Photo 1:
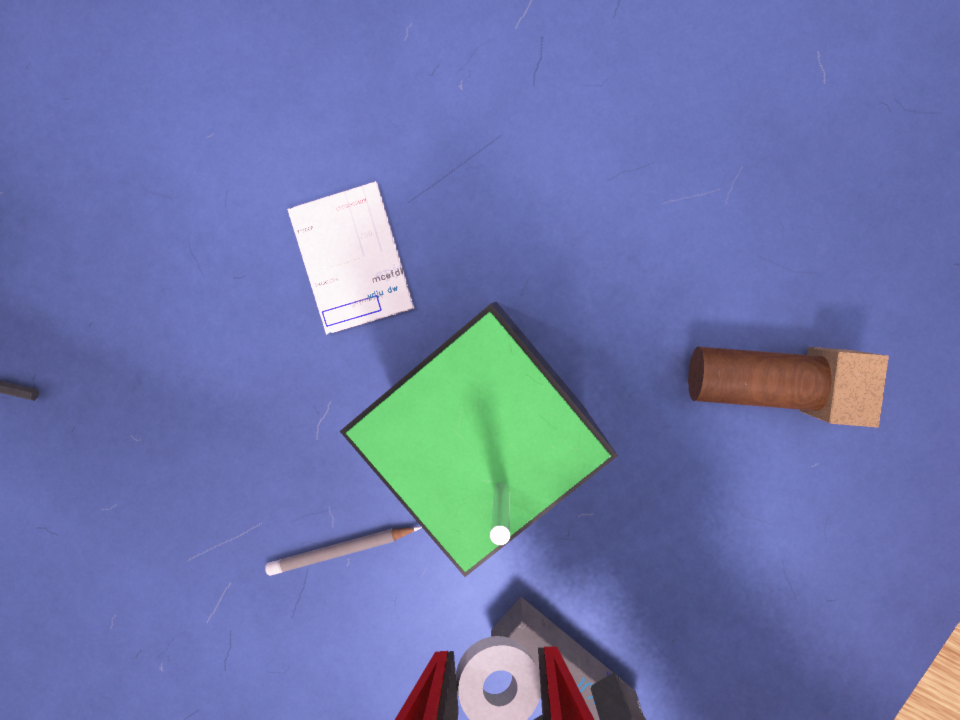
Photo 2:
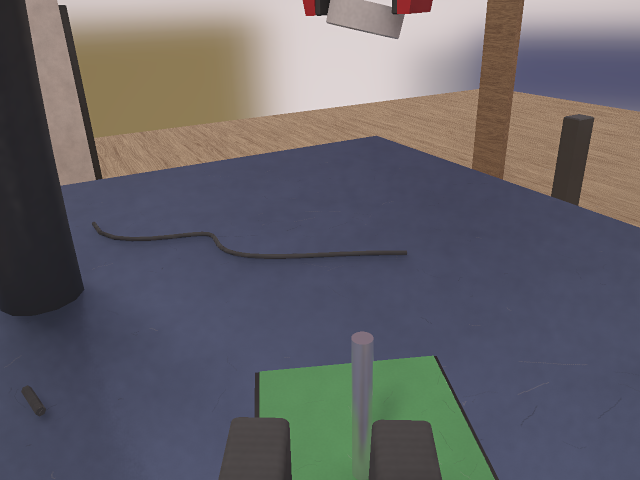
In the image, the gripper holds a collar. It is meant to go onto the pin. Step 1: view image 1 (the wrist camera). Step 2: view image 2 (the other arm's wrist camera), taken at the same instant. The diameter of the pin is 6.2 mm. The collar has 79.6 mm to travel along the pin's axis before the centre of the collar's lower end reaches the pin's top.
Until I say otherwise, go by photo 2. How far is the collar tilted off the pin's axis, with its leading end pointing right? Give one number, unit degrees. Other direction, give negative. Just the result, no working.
-13
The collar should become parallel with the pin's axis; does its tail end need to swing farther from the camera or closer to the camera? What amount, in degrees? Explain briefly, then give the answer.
If it were straight, the collar would be seen about 87° from end-on
It's seen about 90° from end-on
Its tail end leans 90 - 87 = 3° farther from the camera, so its leading end points closer to the camera
Answer: Closer, 3°
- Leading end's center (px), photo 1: (495, 676)
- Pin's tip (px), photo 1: (500, 535)
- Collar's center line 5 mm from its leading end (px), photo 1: (499, 686)
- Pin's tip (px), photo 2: (362, 337)
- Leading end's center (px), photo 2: (362, 31)
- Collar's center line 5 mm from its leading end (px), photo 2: (367, 6)
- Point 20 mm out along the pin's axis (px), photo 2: (362, 274)
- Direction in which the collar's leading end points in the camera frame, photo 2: [-0.20, 0.90, 0.38]
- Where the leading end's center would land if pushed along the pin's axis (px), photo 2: (361, 339)
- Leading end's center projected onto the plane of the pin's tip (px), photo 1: (500, 537)
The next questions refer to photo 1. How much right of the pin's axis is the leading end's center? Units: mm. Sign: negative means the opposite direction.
+0.1
